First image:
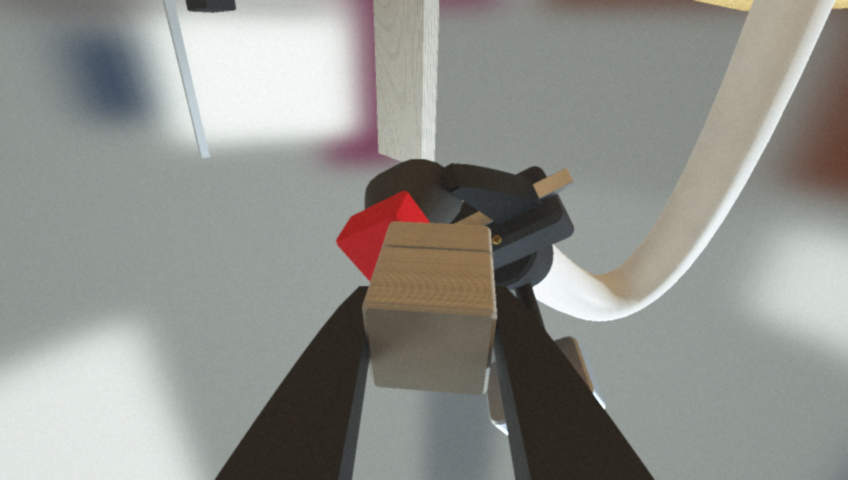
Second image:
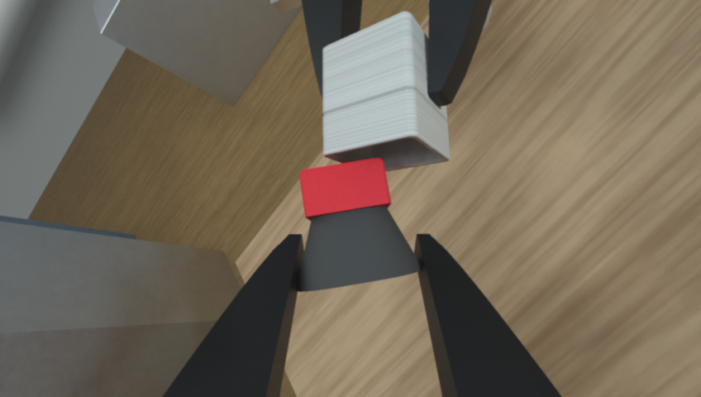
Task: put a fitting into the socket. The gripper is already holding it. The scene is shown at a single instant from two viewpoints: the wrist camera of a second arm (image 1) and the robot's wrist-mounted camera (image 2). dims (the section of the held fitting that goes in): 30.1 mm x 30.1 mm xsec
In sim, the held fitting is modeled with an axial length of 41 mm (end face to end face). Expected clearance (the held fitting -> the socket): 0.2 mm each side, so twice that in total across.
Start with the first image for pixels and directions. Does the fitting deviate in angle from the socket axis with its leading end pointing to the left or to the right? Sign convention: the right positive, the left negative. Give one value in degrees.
-6
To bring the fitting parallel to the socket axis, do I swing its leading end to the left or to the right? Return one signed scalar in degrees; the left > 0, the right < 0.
-6
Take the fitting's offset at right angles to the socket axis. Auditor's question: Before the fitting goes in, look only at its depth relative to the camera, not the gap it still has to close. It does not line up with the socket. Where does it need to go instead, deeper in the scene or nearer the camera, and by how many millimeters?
Nearer the camera, 4 mm
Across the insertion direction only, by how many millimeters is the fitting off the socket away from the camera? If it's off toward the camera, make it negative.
+4 mm
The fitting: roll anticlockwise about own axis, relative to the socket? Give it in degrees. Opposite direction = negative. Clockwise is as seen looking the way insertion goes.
-33
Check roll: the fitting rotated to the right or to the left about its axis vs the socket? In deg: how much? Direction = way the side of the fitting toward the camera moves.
33 deg left
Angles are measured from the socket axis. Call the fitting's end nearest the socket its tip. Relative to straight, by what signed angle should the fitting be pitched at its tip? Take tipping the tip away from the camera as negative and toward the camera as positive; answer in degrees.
+6°
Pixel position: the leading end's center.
[385, 258]
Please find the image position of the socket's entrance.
[438, 263]
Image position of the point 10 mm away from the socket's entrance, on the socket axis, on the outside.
[440, 248]
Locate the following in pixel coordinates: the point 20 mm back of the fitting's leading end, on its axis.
[400, 227]
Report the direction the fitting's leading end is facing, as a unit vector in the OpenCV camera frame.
[-0.21, 0.61, -0.77]
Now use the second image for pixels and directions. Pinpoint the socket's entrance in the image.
[388, 158]
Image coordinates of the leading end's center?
[342, 173]
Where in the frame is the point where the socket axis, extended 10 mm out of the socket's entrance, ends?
[389, 185]
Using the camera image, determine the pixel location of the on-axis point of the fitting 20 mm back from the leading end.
[350, 223]
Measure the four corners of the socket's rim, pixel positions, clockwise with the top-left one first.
[330, 156], [410, 138], [443, 160], [373, 172]
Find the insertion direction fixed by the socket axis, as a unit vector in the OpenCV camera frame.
[-0.02, -0.99, 0.17]
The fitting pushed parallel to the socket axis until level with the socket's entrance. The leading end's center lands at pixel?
[342, 166]
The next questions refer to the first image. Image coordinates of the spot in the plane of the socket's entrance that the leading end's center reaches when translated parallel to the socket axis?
[384, 262]
